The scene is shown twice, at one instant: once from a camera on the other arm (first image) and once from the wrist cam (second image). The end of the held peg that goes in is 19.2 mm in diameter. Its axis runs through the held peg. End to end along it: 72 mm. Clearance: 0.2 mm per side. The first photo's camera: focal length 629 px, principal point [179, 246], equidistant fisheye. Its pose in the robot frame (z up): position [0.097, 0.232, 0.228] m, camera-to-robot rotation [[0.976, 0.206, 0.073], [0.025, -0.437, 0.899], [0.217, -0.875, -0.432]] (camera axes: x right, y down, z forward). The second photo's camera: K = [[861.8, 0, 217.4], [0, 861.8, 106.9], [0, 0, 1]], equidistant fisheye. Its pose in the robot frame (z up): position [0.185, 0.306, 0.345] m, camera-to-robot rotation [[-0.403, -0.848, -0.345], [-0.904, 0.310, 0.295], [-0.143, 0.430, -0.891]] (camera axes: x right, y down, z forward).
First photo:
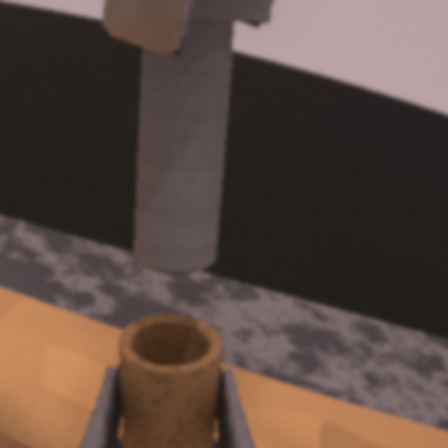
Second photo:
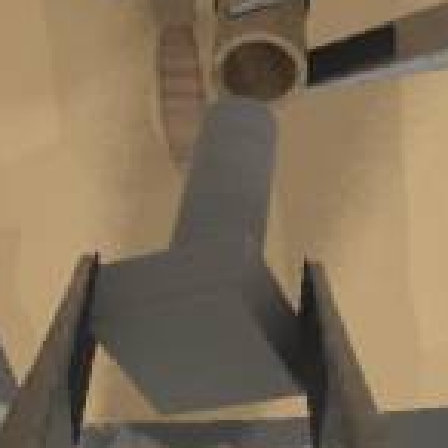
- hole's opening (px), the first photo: [170, 340]
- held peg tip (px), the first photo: [174, 261]
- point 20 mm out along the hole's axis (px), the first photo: [171, 268]
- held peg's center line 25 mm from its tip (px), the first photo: [180, 158]
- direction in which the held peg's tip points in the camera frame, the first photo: [-0.06, 0.92, 0.38]
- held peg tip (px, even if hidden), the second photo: [240, 124]
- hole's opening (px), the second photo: [258, 75]
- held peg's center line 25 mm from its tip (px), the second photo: [227, 192]
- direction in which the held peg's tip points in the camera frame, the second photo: [0.13, -0.58, 0.80]
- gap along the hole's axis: 19.9 mm
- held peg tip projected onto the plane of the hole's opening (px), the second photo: [243, 78]
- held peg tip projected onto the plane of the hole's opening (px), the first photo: [173, 331]
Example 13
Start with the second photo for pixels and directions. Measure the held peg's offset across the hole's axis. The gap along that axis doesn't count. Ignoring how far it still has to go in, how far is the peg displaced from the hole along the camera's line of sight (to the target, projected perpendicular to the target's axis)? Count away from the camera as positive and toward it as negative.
+1.2 mm
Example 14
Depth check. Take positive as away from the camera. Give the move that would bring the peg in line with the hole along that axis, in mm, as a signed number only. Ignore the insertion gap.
-1.2
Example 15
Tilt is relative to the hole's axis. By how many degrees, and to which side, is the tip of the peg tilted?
4° to the right
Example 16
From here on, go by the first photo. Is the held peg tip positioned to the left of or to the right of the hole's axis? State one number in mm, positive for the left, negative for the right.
-0.7
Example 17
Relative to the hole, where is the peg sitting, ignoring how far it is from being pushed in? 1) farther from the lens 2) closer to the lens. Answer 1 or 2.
1
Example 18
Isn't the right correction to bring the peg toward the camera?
Yes
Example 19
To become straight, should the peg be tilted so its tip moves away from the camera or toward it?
It should be tilted so its tip moves away from the camera.
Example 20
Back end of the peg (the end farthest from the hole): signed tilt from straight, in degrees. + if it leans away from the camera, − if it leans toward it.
4°
